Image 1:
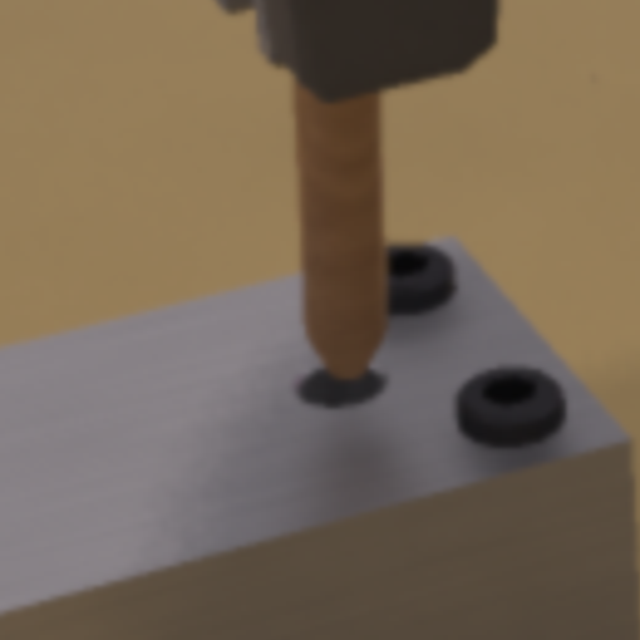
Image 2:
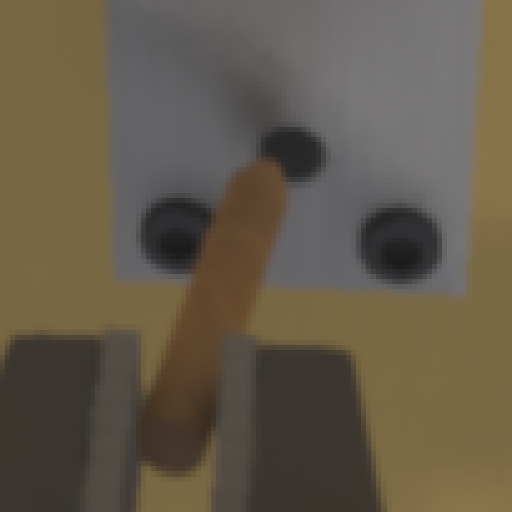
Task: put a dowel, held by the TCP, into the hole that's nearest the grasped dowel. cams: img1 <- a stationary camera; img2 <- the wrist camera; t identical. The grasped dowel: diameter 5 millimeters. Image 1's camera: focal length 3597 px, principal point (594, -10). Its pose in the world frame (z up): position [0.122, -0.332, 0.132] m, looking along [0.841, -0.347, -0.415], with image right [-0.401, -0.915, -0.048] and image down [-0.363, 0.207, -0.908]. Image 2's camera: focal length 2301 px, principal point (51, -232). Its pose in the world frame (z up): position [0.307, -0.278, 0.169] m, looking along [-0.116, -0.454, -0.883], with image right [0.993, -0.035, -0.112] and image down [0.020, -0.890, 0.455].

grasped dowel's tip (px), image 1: (347, 366)
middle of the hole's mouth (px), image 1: (340, 382)
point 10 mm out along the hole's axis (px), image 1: (327, 239)
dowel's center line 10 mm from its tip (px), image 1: (342, 237)
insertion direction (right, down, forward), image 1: [0.05, 0.91, 0.42]
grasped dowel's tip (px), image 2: (265, 171)
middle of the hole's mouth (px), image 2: (291, 156)
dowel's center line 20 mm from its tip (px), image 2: (208, 334)
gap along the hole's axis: 2.2 mm
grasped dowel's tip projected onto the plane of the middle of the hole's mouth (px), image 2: (266, 154)
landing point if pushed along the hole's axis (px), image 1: (350, 397)

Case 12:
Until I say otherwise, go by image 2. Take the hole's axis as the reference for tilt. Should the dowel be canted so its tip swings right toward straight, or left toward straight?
Left

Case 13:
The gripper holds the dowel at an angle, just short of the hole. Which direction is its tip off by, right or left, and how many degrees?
Right, 10 degrees

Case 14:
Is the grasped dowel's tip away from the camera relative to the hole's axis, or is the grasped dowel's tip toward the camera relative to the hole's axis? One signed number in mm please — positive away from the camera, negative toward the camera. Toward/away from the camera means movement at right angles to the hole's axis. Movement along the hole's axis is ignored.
0.0

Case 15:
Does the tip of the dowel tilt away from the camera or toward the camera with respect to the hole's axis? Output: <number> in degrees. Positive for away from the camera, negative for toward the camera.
+1

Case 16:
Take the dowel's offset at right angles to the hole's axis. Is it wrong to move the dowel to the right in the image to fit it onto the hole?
No

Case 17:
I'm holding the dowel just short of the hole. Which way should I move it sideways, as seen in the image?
Right.
